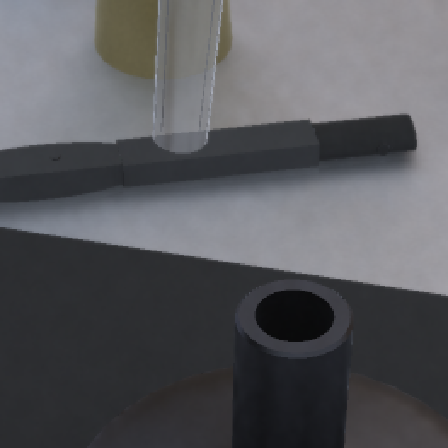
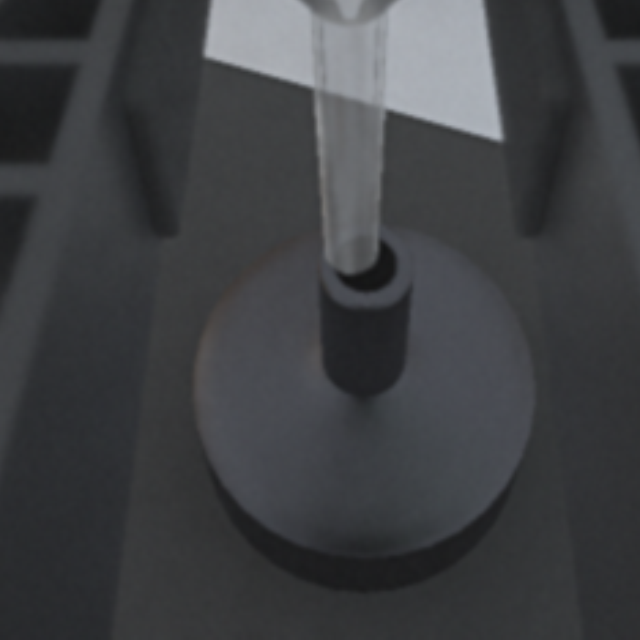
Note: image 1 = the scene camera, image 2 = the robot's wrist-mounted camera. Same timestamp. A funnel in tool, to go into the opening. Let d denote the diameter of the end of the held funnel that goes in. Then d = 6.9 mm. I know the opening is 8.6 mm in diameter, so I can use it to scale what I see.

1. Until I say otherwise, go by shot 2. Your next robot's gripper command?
Tilt the funnel's back end 4° toward the camera, pivoting on its tip. Shift the funnel 1.8 mm right and 12.2 mm away from the camera. Then slide it straight in.
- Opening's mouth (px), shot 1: [294, 315]
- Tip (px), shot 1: [180, 137]
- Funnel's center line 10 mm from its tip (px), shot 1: [186, 51]
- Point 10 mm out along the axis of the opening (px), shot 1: [298, 242]
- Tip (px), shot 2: [351, 251]
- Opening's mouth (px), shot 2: [366, 263]
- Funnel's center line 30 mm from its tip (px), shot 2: [349, 47]
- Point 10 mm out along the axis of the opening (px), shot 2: [367, 221]
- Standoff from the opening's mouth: 23.0 mm
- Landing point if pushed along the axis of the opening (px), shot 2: [350, 351]
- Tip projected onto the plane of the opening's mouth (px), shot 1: [180, 311]
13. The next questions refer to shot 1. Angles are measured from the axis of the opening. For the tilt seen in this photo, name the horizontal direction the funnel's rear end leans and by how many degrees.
Right, 4°
